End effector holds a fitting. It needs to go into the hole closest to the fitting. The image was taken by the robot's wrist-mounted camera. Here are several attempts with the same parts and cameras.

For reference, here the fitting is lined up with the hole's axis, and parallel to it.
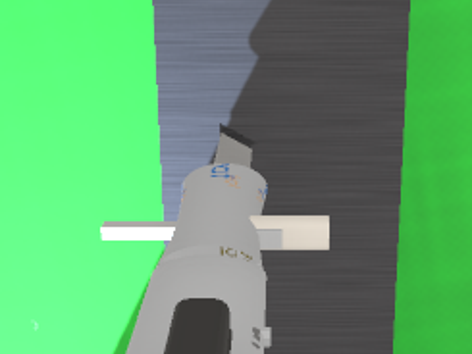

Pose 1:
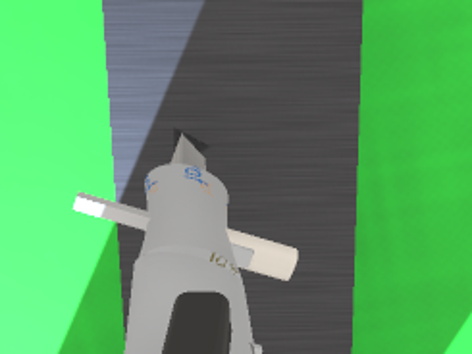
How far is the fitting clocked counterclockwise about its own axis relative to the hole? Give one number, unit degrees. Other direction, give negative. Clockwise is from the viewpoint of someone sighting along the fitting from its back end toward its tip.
-22
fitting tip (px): x=185, y=151
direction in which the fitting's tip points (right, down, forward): [-0.13, -0.27, 0.95]

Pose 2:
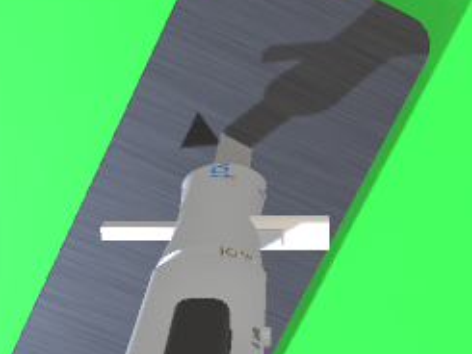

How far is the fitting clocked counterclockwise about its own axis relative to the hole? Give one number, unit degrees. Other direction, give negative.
+27
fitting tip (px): x=231, y=148
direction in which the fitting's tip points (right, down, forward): [0.00, -0.28, 0.96]

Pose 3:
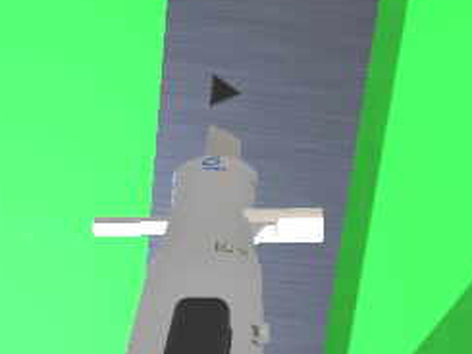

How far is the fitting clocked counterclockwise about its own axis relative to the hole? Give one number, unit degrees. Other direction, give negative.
+7
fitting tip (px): x=220, y=139
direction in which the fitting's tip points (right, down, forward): [-0.03, -0.30, 0.95]

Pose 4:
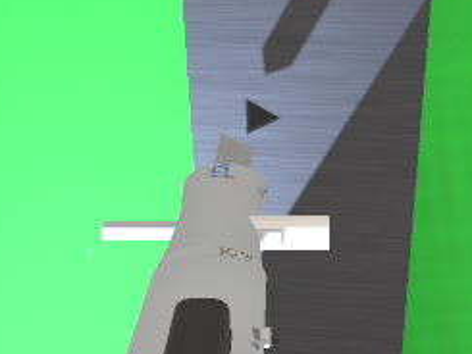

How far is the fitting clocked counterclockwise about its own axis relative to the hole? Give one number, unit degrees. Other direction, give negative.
0
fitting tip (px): x=231, y=148
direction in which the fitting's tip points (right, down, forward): [0.00, -0.28, 0.96]

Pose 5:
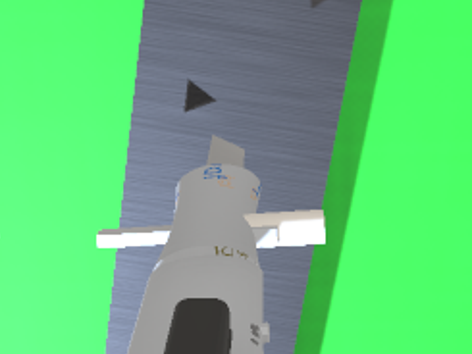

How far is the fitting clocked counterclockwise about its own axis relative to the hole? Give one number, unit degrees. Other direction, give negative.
+13
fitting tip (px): x=224, y=150
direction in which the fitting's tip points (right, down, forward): [-0.02, -0.27, 0.96]

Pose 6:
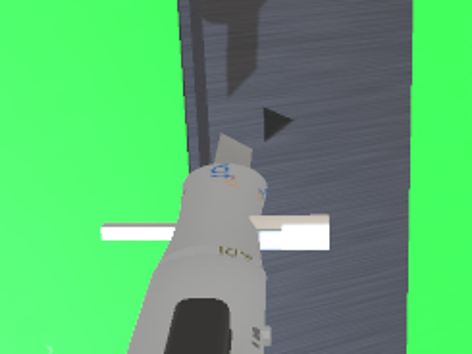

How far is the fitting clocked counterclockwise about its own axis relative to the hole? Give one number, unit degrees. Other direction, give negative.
-1
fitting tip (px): x=231, y=148
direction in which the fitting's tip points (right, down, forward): [0.00, -0.28, 0.96]

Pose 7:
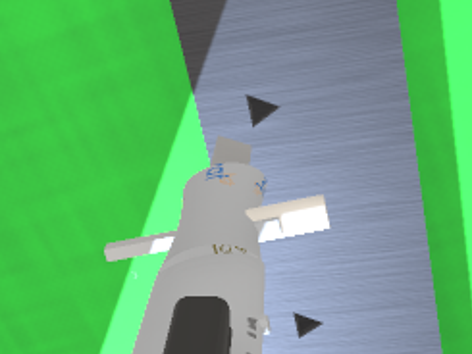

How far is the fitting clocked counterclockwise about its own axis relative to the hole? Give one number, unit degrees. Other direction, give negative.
+2
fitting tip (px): x=231, y=149
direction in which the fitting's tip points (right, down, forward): [0.00, -0.28, 0.96]
